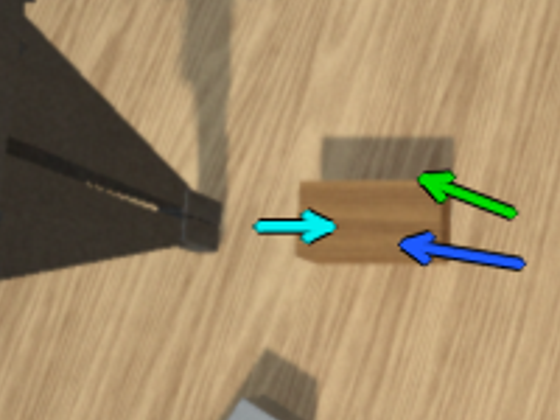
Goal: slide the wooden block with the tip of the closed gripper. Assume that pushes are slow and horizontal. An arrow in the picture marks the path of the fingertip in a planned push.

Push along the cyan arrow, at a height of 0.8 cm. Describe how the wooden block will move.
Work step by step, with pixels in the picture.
The push goes from [259, 226] to [329, 226].
In the picture, it goes mostly right.
The center of mass is at [377, 223]. Projected to the push's height, it's at [380, 226].
The push's line passes through the center of mass.
Pushing right, through the center of mass, slides it with almost no turn.
Answer: It slides along with almost no turn.
